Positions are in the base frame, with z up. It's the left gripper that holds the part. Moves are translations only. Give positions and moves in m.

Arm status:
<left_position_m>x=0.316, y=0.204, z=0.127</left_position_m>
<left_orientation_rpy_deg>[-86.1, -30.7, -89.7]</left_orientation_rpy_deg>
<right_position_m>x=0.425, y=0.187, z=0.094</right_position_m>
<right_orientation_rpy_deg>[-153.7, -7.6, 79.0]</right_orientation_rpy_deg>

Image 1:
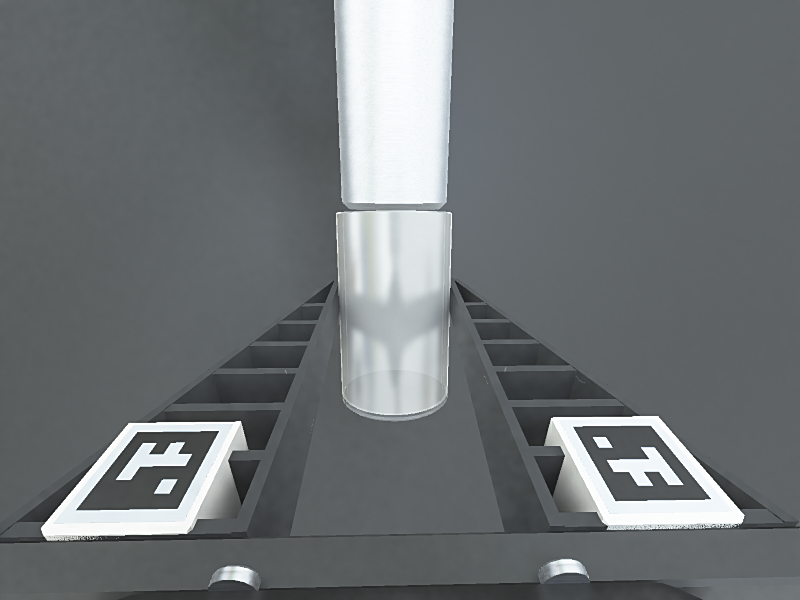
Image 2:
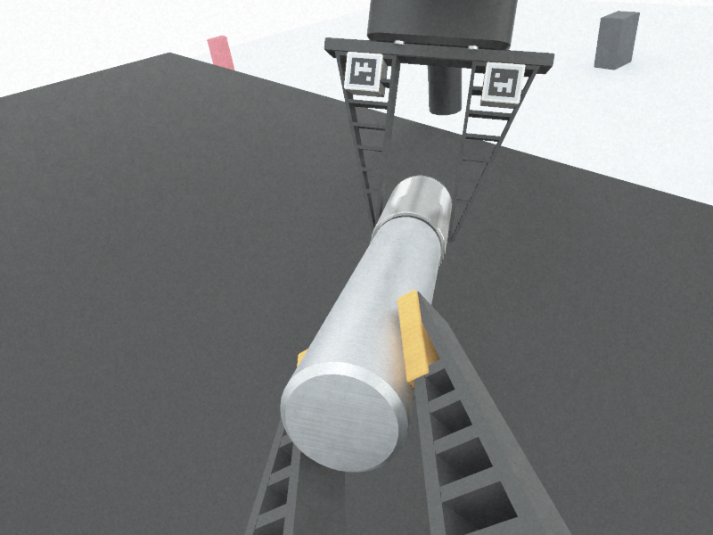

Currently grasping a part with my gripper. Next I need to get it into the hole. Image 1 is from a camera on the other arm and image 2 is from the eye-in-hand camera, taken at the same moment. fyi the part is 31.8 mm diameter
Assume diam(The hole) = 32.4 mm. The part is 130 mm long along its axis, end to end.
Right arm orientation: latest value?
[-153.7, -7.6, 79.0]
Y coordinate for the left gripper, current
0.204
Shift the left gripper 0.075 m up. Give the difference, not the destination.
x=0.000, y=0.000, z=0.075
